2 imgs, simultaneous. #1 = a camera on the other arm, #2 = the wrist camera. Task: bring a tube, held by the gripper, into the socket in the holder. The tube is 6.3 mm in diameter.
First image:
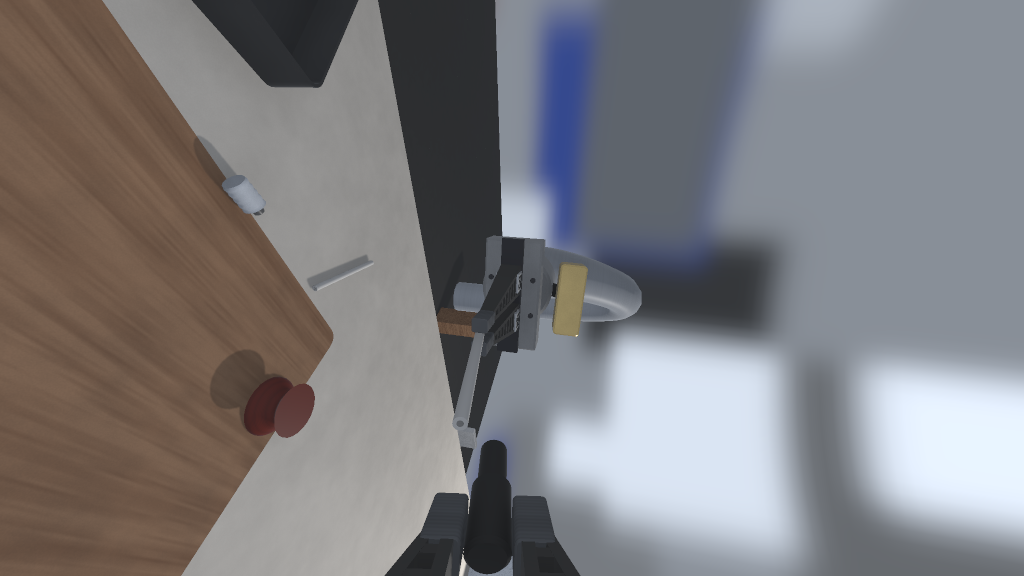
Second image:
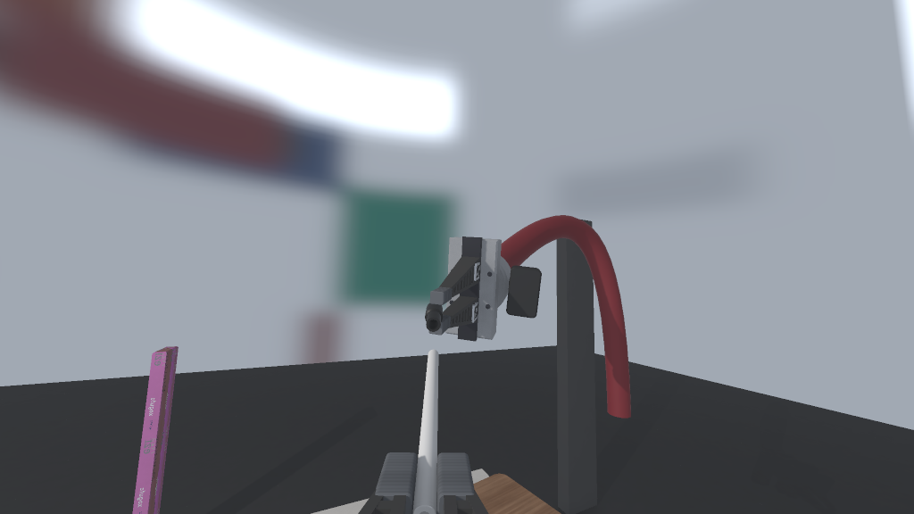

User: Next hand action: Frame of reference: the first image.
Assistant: Shift the tube 14.0 mm to the right. Then slide it straight in.
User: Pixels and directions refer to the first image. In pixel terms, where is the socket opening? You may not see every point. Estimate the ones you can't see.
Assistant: (493, 451)
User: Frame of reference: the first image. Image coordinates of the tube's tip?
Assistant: (460, 423)
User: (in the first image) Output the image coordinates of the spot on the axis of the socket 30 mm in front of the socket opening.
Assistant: (496, 403)
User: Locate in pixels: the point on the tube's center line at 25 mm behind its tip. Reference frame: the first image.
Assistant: (467, 390)
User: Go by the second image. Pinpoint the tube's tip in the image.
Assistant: (433, 354)
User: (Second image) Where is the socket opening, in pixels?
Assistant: (433, 324)
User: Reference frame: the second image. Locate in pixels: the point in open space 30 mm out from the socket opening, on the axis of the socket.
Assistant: (432, 341)
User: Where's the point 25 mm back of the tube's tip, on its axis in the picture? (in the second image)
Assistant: (432, 374)
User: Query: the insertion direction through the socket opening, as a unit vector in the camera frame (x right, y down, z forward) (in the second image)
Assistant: [-0.05, -0.09, 0.99]
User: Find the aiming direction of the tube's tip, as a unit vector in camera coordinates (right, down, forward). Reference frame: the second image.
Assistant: [-0.05, -0.09, 0.99]
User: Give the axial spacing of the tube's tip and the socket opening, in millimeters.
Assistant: 13.5
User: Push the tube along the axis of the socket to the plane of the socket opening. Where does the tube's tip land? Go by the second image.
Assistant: (433, 345)
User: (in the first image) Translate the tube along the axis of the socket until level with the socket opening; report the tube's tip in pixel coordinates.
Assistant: (454, 447)
